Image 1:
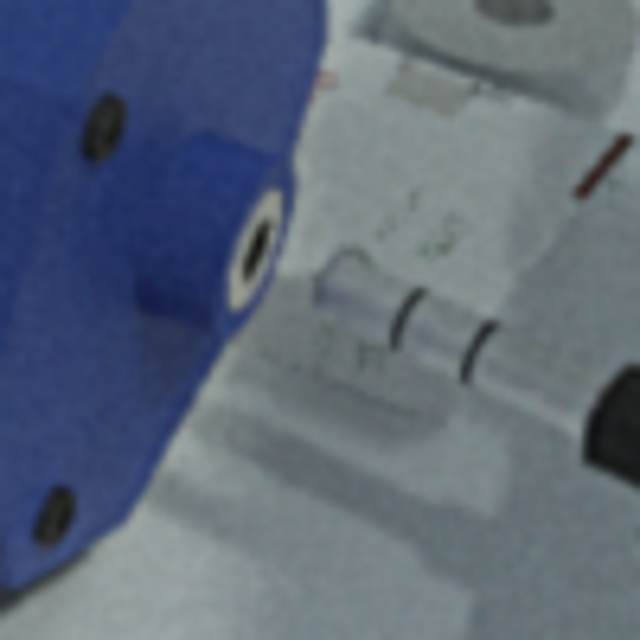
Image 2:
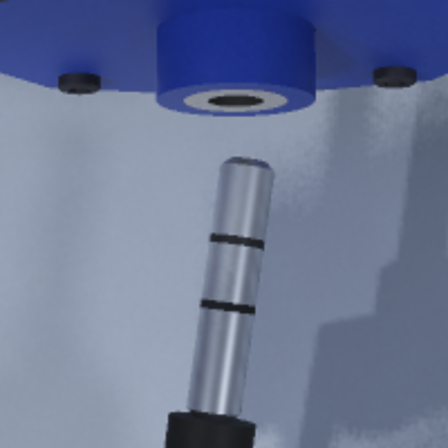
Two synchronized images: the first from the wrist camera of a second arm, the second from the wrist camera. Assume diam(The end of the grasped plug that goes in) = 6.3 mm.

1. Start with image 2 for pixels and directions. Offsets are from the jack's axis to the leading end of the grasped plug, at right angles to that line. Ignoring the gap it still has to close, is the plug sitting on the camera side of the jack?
No

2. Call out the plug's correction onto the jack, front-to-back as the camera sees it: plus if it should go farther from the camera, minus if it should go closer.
-1.5 mm

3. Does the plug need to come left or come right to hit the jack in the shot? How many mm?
Left, 1.5 mm

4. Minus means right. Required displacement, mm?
1.5 mm

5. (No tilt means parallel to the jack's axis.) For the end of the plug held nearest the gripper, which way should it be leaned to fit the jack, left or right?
right

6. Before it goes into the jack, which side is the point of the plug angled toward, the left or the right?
It's angled toward the right.
